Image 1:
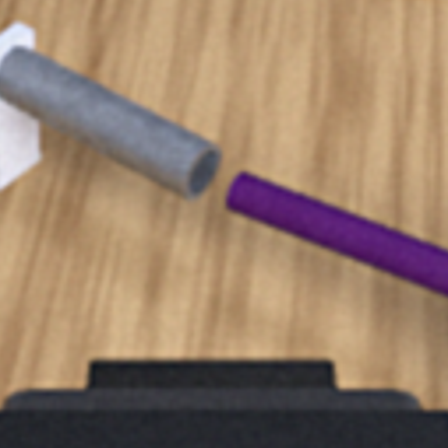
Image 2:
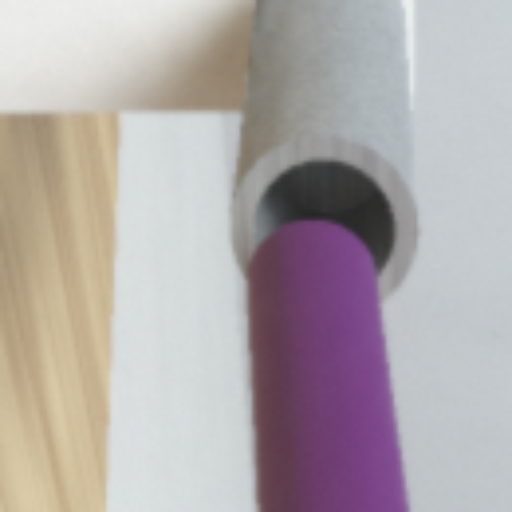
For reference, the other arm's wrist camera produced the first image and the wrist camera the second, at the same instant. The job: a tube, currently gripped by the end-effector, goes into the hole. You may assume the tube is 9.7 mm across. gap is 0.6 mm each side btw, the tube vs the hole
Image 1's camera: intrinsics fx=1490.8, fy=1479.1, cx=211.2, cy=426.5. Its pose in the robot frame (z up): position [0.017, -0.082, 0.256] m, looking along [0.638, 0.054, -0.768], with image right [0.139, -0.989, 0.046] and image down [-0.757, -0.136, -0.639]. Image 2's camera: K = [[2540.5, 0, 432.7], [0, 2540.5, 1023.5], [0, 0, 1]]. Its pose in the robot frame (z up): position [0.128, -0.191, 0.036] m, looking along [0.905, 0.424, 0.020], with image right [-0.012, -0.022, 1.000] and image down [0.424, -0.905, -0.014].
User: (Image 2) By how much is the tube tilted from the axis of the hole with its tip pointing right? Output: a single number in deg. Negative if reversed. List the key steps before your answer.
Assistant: Tip at [311, 282]
30 mm back along its center line: [330, 485]
If it were straight, that would be at [304, 448]
The difference has a component of 27.3 px right
At about 15.53 px/mm, that's 27.3 / 15.53 = 1.8 mm
Its tail end leans asin(1.8 / 30) = 3° that way, so its tip points left
Answer: -3
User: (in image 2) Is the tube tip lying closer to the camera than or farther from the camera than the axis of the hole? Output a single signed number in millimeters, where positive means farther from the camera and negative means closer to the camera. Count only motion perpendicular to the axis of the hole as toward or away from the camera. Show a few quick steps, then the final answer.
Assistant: Image 2: tip at [311, 282], hole at [324, 231]
Image 1: tip at [236, 191], hole at [202, 172]
Let g be the gap along the axis, d the offset away from image 2's camera, and s the offset to the right in image 2
s ≈ -0.8 mm
In image 2 it looks 3.7 mm out along the axis: 0.32 g + 0.95 d + 0.01 s = 3.7
In image 1 it looks 8.7 mm out along the axis: 0.9 g + 0.32 d - 0.3 s = 8.7
Solving: g = 9.1 mm, d = 0.8 mm
Answer: 0.8
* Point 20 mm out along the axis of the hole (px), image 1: [274, 210]
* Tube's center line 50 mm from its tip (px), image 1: [435, 269]
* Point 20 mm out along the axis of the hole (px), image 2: [321, 327]
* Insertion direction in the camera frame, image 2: [-0.02, -0.59, 0.81]
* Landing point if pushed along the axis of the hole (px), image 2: [313, 240]
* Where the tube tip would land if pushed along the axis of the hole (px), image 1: [204, 174]
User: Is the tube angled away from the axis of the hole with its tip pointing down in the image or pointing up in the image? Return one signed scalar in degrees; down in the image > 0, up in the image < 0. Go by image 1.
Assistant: 6
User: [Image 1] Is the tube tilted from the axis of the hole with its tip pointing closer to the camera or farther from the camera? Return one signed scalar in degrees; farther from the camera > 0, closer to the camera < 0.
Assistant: -1
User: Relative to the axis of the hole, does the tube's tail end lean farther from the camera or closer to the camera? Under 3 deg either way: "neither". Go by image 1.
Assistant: neither
